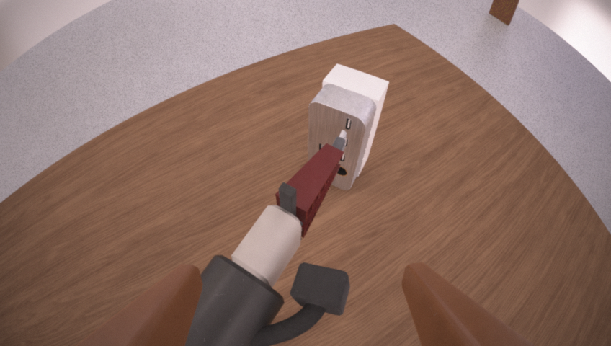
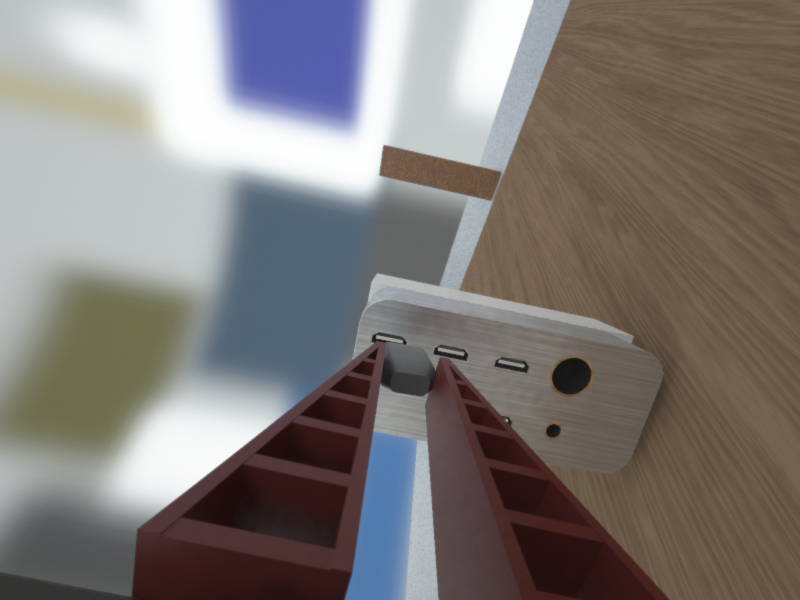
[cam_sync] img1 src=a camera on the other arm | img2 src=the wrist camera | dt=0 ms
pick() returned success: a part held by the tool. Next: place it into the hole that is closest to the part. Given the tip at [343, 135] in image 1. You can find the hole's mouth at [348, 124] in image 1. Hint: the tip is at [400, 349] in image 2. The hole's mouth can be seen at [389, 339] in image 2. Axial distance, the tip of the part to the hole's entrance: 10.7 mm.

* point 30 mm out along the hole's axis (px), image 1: [334, 146]
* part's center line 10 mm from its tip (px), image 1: [340, 143]
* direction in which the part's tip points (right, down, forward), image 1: [0.42, -0.80, 0.43]
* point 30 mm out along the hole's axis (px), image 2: [385, 369]
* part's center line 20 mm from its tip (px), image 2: [405, 367]
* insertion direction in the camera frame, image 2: [-0.01, -0.21, 0.98]
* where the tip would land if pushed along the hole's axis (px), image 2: [400, 340]
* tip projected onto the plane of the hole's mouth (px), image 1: [348, 127]
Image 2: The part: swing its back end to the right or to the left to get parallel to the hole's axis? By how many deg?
4.9 degrees left
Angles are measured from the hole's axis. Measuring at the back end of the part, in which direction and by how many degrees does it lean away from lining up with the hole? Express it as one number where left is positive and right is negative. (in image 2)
-4.9°
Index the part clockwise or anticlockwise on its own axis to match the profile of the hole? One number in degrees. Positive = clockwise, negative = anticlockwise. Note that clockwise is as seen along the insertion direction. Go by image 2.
0.2
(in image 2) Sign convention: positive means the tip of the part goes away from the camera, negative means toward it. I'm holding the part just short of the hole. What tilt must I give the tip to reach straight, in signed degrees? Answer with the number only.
-3.5
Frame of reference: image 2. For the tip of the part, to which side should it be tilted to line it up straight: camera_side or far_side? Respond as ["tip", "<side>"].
["tip", "camera_side"]
